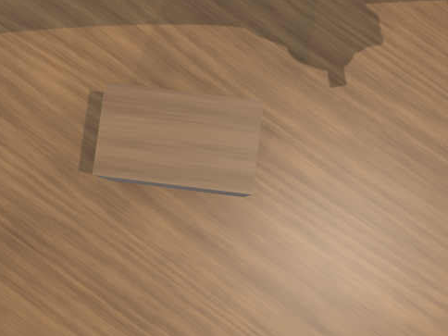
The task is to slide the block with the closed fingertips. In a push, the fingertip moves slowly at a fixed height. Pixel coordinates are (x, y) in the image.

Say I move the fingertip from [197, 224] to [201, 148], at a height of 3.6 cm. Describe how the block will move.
It slides, and turns counterclockwise by about 25° (seen from above).
